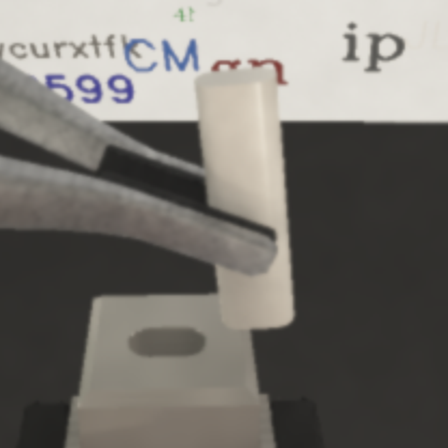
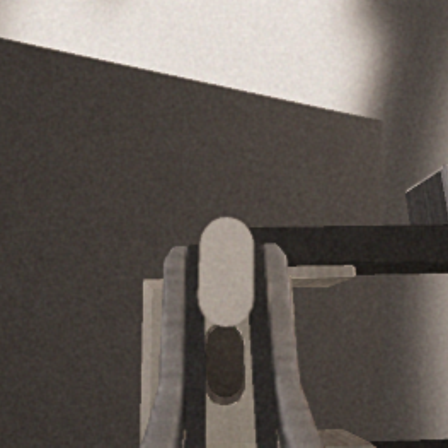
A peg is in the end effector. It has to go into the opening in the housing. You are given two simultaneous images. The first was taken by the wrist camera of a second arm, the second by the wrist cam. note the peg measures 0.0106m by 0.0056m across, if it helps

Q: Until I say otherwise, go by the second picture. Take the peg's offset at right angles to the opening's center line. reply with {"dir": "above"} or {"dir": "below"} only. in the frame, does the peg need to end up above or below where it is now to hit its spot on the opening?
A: {"dir": "below"}

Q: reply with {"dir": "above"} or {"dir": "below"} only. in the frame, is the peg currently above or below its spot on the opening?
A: {"dir": "above"}

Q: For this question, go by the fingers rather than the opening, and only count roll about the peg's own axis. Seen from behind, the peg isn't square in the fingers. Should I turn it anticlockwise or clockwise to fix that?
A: anticlockwise

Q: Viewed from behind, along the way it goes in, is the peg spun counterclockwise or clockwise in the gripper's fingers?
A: clockwise

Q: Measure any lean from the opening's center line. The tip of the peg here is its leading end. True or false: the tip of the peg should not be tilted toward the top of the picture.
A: True

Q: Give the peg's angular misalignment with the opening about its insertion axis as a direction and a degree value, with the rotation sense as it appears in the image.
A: clockwise 3.0 deg

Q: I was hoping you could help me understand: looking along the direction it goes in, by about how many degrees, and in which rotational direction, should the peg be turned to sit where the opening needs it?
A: 3.0° counterclockwise
